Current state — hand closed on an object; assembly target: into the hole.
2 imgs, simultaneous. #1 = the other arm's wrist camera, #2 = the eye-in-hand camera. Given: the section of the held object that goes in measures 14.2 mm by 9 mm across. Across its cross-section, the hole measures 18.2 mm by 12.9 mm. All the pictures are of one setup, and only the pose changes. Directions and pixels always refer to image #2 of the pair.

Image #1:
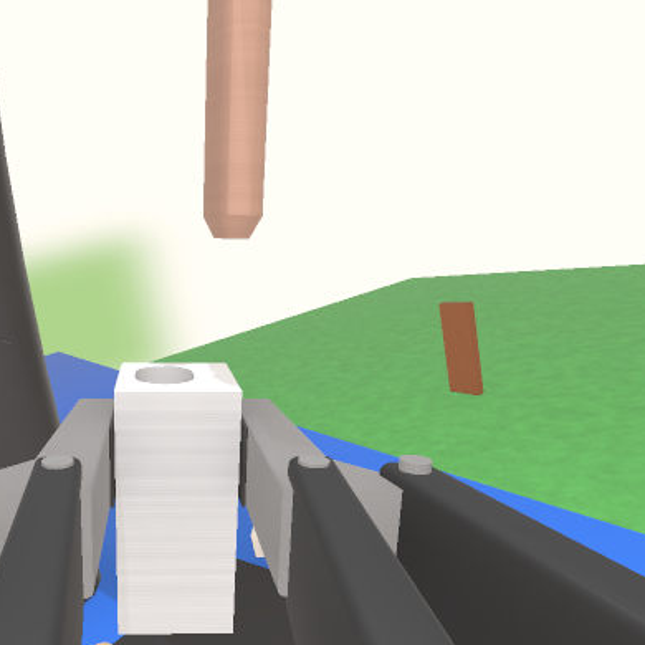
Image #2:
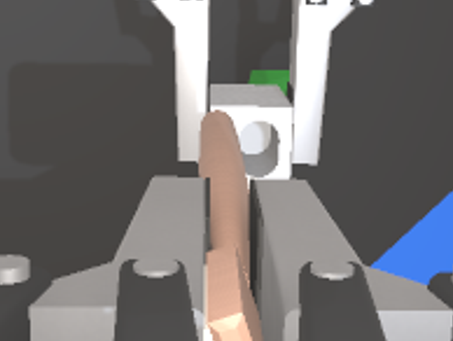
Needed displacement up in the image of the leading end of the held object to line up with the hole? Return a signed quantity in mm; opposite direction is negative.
-10
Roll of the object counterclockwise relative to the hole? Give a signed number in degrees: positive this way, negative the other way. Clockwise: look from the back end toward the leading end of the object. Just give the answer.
19.3
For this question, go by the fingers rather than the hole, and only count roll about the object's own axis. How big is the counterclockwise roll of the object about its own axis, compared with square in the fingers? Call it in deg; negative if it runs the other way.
19.3
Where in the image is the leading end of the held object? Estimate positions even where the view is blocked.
x=220, y=133
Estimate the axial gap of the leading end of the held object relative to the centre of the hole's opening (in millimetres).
29 mm

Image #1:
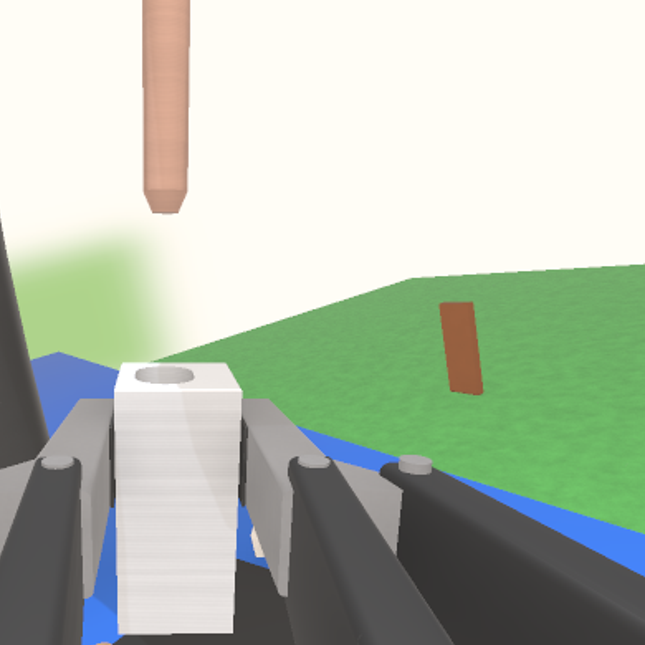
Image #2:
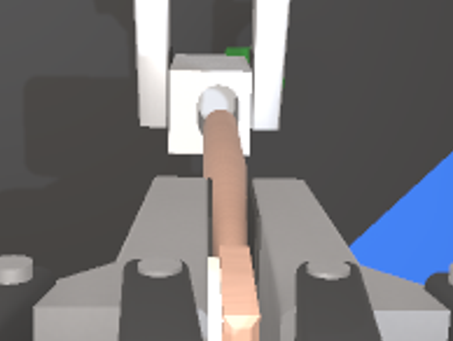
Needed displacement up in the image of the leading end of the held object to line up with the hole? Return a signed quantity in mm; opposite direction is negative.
0
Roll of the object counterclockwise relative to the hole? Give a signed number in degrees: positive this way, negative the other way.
0.0
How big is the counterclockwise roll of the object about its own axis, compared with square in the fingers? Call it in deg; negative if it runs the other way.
0.0
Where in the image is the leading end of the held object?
x=220, y=133
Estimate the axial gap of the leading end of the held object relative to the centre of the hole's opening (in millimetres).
34 mm

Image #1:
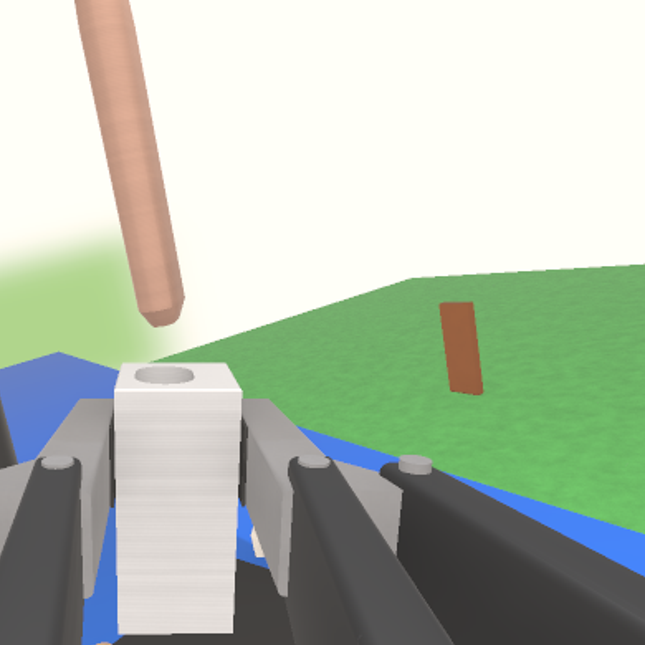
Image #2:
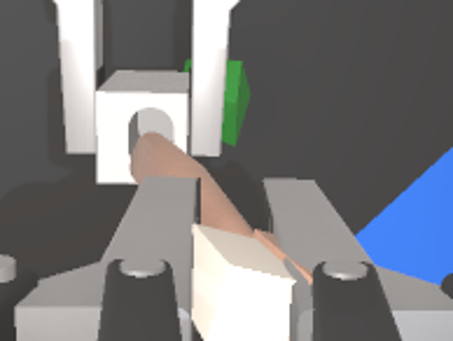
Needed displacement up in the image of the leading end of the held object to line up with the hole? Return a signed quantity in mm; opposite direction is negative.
2
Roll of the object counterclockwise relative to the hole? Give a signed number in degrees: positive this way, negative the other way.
-16.2
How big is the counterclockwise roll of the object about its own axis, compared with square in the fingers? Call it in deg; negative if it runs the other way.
-15.7
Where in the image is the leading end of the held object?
x=147, y=155
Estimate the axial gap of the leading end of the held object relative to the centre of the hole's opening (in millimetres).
11 mm
